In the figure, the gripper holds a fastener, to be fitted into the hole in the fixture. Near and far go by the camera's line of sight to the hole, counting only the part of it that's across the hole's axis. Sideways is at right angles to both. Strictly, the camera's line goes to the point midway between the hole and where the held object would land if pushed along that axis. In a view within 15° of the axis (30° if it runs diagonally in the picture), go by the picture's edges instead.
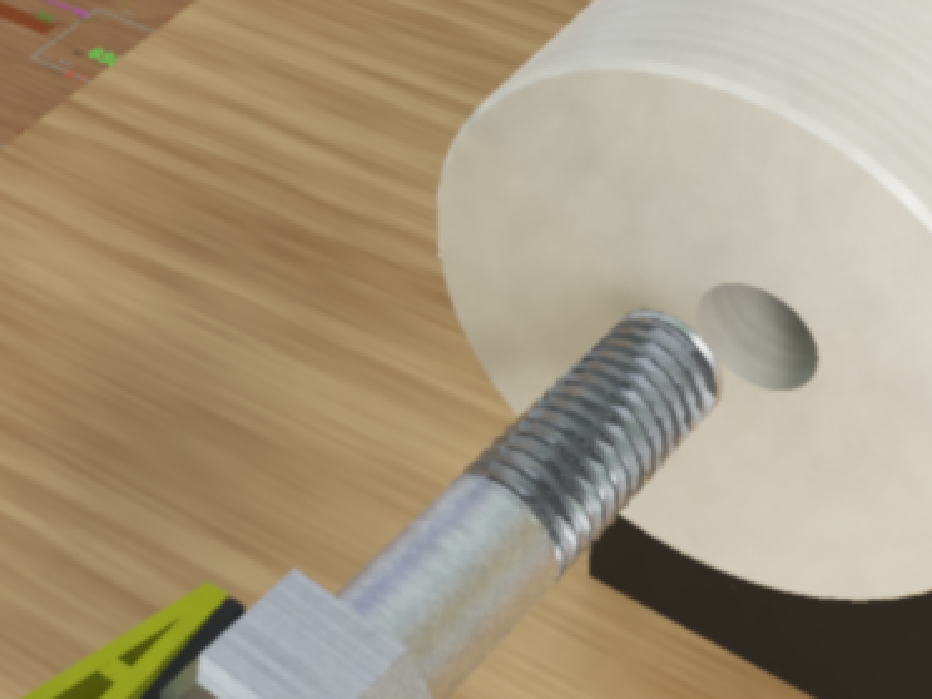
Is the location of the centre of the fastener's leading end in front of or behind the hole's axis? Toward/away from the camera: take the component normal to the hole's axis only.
Behind

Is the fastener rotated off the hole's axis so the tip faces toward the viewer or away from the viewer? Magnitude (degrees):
Away, 1 degree

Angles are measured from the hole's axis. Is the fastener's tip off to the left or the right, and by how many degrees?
The right, 5°

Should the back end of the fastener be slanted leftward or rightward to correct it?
It should be slanted rightward.
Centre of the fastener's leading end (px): (670, 360)
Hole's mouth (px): (756, 337)
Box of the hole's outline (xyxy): [696, 283, 818, 390]
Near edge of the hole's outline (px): (784, 302)
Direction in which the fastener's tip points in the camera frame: [0.61, -0.46, 0.64]
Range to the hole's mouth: 20.5 cm
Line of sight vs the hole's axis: 49 degrees
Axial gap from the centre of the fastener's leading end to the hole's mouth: 9.3 mm
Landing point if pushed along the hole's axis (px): (706, 315)
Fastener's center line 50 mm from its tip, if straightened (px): (434, 660)
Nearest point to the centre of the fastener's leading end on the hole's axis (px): (721, 384)
